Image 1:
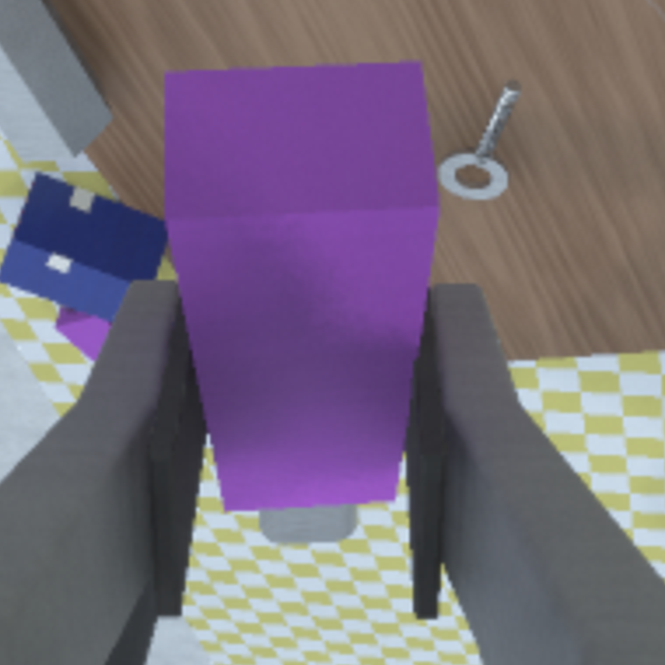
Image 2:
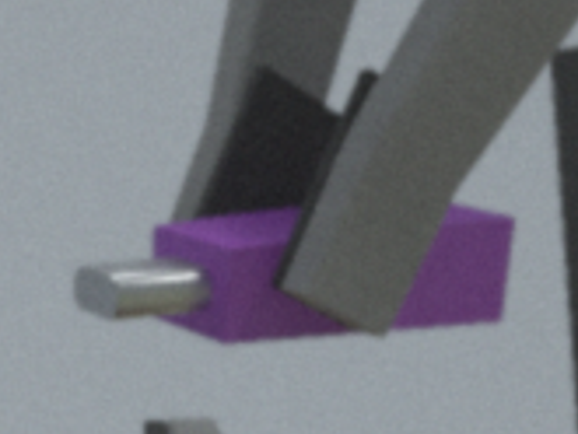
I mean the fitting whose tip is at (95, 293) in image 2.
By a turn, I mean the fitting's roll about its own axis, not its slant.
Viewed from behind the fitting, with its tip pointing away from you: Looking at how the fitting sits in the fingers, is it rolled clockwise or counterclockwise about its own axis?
counterclockwise
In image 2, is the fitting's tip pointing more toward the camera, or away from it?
toward
